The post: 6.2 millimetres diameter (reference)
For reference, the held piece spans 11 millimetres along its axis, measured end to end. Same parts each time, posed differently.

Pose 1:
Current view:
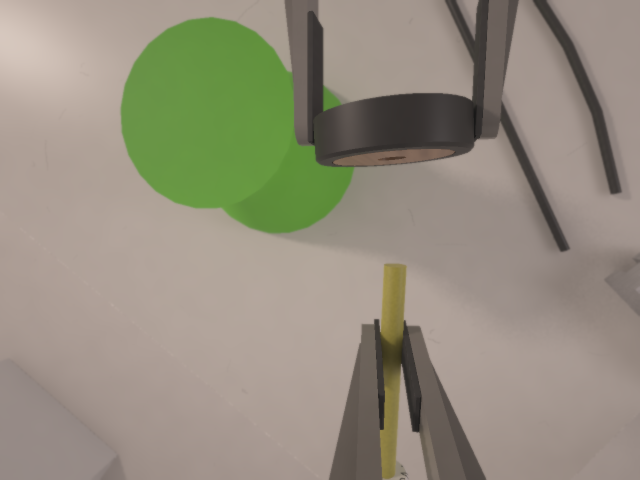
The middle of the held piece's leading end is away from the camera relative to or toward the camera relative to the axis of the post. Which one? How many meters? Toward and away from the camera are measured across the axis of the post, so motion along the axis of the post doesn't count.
Toward, 0.0036 m

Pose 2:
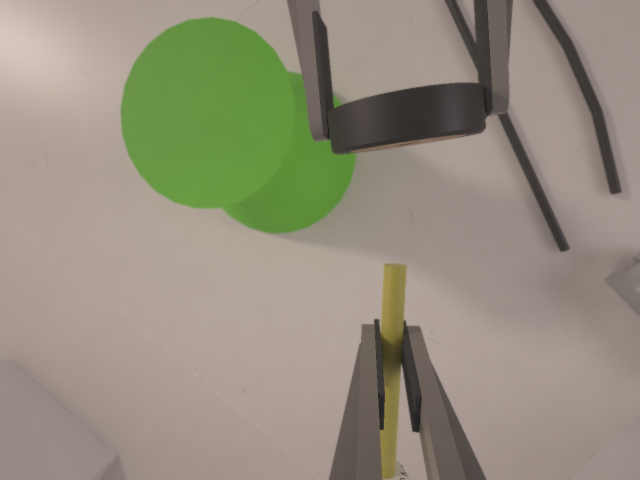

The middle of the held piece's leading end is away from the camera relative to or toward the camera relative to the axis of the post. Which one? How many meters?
Away, 0.0008 m

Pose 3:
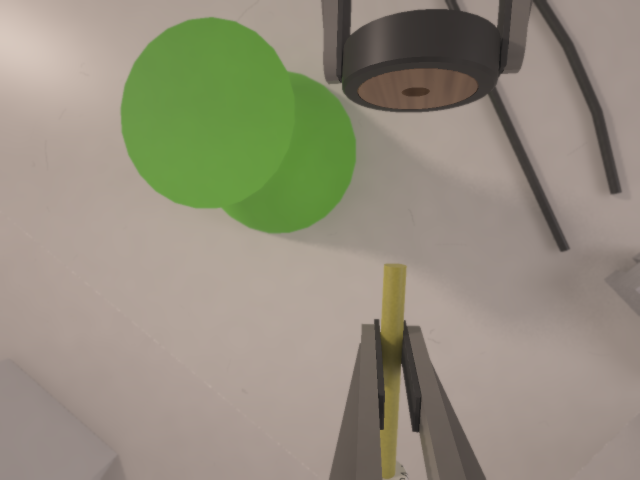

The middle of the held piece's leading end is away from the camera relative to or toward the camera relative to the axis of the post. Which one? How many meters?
Away, 0.0026 m

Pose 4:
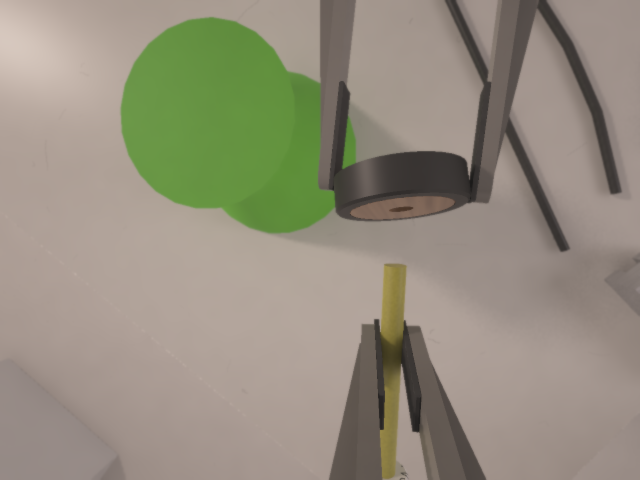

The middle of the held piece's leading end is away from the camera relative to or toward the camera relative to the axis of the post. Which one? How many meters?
Away, 0.0111 m

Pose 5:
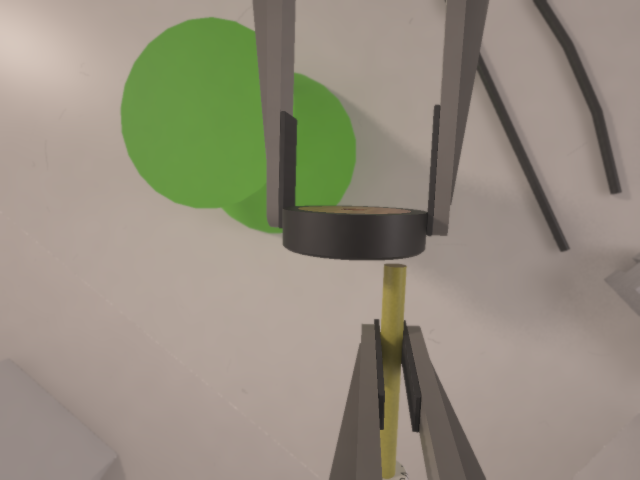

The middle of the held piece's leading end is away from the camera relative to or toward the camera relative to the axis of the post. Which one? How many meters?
Away, 0.0008 m

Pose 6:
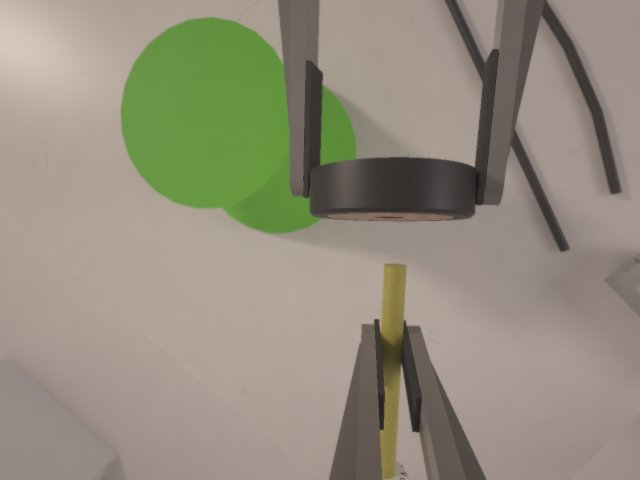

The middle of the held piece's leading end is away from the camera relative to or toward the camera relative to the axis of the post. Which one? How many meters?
Toward, 0.0095 m

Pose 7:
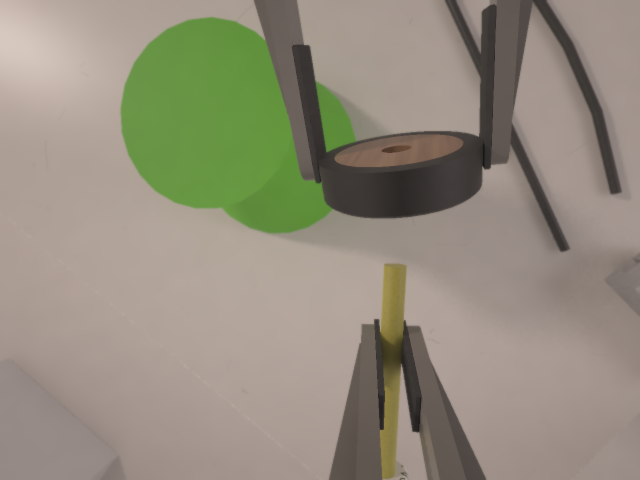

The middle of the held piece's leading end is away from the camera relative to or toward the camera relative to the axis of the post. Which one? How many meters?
Toward, 0.0035 m

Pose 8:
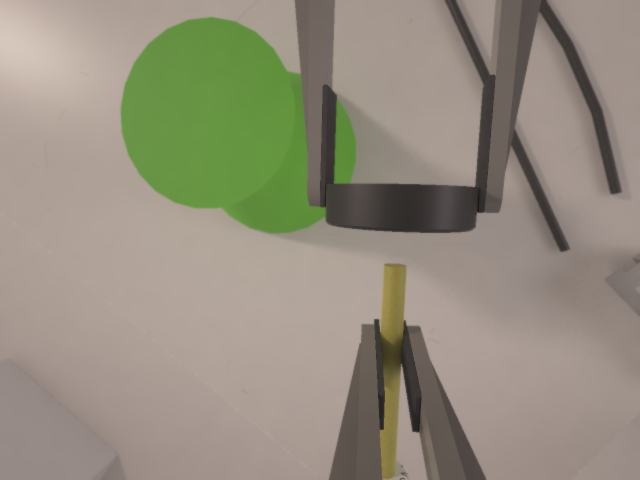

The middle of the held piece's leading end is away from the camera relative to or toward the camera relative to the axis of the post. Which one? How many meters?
0.0000 m
